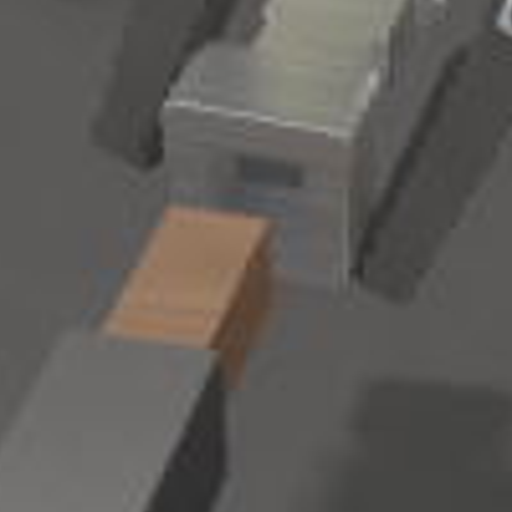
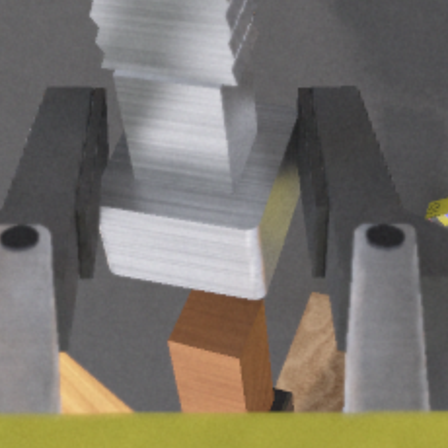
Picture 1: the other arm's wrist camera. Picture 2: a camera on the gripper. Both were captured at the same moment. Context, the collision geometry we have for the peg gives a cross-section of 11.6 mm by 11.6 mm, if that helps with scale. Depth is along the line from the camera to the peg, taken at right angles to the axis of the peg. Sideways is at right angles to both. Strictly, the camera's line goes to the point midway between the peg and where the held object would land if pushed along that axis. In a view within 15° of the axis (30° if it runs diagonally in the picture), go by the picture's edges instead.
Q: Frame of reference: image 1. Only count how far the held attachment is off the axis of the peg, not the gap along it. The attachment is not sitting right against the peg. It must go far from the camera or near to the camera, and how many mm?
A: Near to the camera, by 3.7 mm.

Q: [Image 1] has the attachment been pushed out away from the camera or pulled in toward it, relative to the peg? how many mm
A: pushed out away from the camera, 3.7 mm

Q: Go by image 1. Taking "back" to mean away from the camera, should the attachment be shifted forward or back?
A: forward
